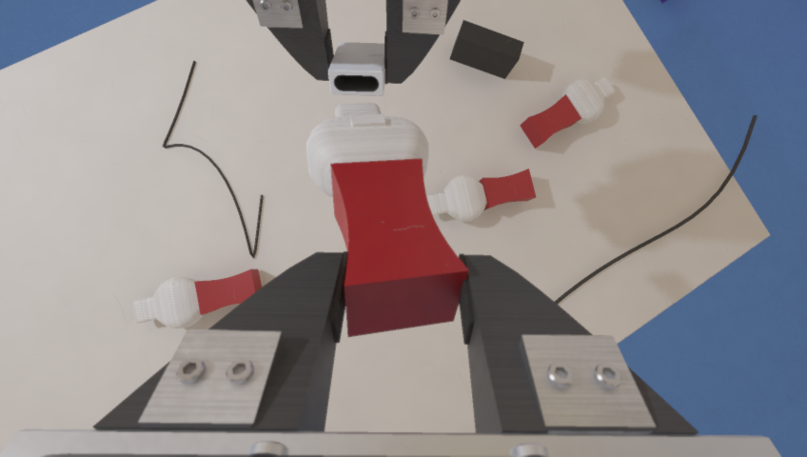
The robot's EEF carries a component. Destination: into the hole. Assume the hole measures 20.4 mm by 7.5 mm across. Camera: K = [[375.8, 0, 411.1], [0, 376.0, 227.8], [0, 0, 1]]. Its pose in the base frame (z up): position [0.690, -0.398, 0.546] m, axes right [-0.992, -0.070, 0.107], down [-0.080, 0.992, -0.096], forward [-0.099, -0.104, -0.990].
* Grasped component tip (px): (357, 109)
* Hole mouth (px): (356, 83)
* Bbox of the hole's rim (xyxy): [333, 74, 378, 91]
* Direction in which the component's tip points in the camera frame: [-0.22, -0.69, 0.69]
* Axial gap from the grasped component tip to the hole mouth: 16.8 mm
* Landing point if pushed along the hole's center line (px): (361, 92)
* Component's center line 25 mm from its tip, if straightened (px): (350, 141)
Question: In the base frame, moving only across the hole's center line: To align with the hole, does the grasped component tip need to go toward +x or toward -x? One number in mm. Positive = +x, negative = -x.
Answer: 2.3
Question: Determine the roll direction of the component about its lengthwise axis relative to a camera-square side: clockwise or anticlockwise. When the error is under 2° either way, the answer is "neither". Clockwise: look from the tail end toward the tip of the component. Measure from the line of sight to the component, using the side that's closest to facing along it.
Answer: Clockwise
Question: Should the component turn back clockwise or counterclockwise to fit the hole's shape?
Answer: counterclockwise
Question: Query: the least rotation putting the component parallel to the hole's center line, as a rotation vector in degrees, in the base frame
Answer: [-1, 8, -10]
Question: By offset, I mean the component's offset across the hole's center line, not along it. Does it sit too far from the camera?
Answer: Yes.
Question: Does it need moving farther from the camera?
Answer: No.
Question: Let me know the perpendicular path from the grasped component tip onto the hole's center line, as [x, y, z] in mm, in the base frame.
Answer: [2.3, -2.4, 2.9]
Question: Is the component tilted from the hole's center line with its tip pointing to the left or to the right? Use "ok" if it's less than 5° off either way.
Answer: Left
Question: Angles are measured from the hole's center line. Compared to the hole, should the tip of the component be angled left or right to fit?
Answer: Right.
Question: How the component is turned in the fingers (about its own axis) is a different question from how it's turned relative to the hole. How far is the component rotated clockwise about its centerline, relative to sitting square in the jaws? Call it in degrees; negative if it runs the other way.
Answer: 3
